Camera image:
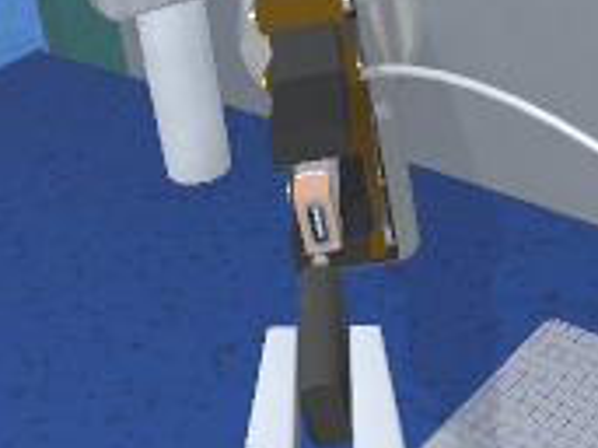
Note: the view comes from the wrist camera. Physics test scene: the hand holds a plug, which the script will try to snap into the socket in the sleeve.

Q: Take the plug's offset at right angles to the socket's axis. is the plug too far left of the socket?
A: no
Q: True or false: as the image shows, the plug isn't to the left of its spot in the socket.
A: True
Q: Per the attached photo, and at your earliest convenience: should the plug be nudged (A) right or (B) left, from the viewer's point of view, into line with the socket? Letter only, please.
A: B
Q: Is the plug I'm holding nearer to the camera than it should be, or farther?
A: It's farther than it should be.
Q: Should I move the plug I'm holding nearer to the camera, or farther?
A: I should move it nearer.
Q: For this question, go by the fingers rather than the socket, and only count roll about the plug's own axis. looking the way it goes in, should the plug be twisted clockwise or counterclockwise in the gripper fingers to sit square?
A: clockwise
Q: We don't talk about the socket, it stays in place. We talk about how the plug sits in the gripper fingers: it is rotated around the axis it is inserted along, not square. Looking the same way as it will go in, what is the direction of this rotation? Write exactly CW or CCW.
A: CCW
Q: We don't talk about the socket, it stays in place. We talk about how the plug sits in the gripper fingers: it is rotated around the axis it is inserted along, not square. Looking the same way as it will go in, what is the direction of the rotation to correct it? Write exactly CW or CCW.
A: CW
